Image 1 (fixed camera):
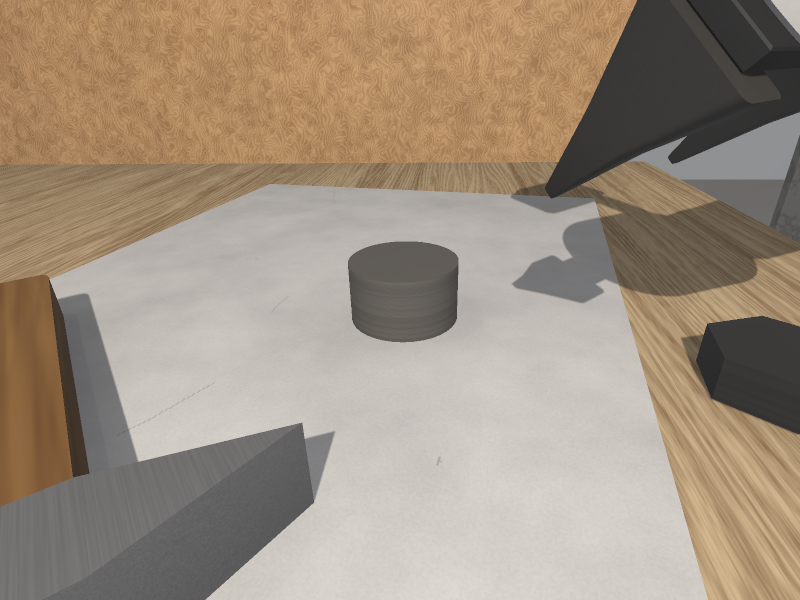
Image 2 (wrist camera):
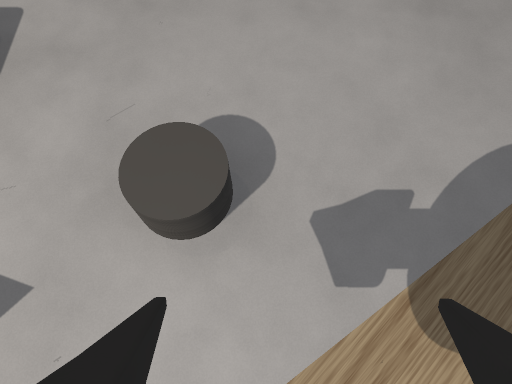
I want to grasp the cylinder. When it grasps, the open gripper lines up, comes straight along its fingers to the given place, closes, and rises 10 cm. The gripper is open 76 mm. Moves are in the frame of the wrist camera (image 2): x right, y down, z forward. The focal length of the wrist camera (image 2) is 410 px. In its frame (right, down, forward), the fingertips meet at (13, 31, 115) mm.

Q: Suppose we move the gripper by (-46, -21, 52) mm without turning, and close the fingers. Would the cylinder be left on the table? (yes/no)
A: yes

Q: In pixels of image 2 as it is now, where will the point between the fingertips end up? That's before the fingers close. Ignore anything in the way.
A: (173, 215)

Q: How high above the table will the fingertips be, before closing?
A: 27 mm
